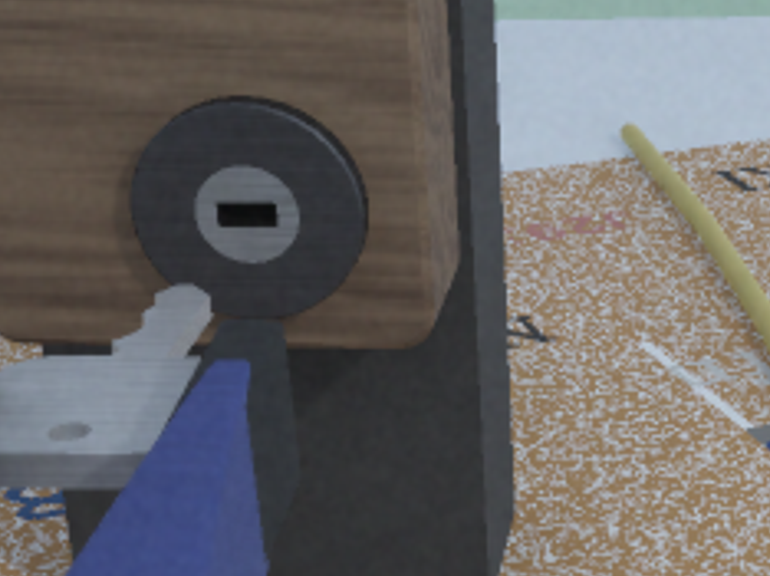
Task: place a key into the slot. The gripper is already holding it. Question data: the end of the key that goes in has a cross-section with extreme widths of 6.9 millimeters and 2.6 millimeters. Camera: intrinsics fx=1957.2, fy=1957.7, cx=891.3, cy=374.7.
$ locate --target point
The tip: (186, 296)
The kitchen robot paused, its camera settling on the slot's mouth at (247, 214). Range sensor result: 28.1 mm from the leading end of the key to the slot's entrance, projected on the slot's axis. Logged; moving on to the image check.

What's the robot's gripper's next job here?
It's lined up and straight, so push it straight in.
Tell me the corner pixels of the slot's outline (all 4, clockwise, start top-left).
(215, 202), (276, 203), (278, 227), (218, 226)
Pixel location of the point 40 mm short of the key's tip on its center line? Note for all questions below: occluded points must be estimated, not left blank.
(73, 447)
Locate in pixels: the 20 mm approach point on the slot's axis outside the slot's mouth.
(206, 269)
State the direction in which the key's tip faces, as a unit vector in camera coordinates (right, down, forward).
[-0.06, -0.39, 0.92]
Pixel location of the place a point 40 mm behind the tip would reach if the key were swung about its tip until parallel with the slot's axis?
(73, 448)
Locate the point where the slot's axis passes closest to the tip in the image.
(187, 294)
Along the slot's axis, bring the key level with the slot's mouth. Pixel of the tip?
(246, 216)
